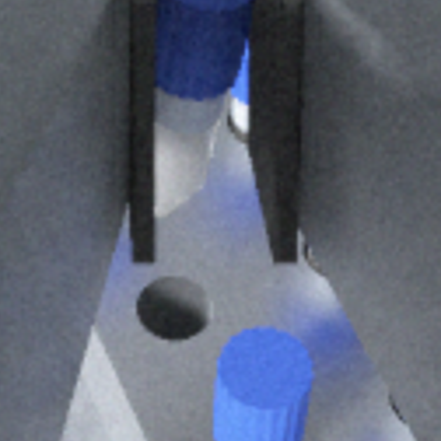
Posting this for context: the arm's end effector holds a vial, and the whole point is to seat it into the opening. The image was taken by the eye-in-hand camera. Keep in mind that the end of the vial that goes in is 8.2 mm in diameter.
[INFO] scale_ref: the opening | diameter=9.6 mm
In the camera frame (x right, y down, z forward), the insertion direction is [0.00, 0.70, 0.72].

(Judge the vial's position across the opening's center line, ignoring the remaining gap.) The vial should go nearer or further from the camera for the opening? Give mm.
Further, 1 mm.

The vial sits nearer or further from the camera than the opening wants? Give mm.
Nearer, 1 mm.

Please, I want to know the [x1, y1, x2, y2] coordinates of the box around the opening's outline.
[136, 276, 212, 340]

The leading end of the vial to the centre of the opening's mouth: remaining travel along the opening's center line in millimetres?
22 mm

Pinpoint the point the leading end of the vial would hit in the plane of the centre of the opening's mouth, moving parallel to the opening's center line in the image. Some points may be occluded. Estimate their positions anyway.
[159, 314]

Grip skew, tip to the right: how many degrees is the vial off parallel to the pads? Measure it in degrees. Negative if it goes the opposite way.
-6

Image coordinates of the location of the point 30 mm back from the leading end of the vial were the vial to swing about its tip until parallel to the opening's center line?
[167, 32]

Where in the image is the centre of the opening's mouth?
[174, 307]

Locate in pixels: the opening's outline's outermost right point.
[212, 309]

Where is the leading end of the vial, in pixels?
[162, 210]

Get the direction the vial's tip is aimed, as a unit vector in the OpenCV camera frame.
[-0.11, 0.71, 0.70]

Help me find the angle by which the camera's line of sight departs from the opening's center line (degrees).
33°

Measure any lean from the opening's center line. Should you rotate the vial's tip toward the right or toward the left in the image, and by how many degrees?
Toward the right, 6°
